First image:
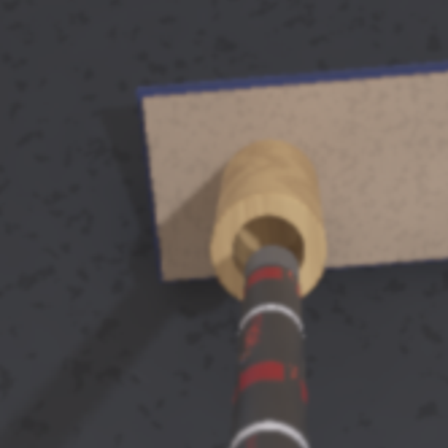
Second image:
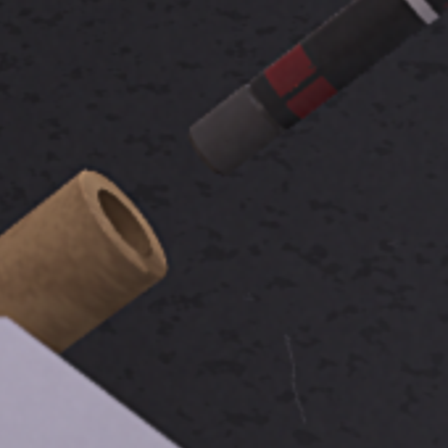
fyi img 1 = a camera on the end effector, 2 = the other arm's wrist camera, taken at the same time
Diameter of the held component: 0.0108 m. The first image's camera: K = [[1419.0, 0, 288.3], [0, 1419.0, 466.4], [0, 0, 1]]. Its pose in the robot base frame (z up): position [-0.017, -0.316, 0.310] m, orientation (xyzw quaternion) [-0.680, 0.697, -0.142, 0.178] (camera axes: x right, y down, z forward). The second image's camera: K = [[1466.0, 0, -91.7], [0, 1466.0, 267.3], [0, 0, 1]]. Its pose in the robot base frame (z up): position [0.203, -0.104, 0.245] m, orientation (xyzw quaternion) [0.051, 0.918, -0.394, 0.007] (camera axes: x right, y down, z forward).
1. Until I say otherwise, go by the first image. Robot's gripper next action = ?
It's lined up and straight, so slide it straight in.
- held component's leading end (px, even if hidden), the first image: (272, 271)
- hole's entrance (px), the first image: (268, 251)
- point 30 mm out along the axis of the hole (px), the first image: (267, 289)
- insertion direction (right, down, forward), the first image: [-0.01, -0.39, 0.92]
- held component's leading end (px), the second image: (204, 154)
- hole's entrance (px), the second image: (125, 222)
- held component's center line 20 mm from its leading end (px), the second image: (296, 84)
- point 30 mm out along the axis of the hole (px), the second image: (257, 122)
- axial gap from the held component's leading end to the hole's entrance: 19.1 mm
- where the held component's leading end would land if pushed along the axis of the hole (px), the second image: (121, 217)
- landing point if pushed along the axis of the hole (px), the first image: (272, 247)
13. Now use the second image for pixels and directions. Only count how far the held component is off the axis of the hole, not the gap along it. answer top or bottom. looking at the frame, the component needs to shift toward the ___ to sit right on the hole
bottom
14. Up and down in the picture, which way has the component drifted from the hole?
Up
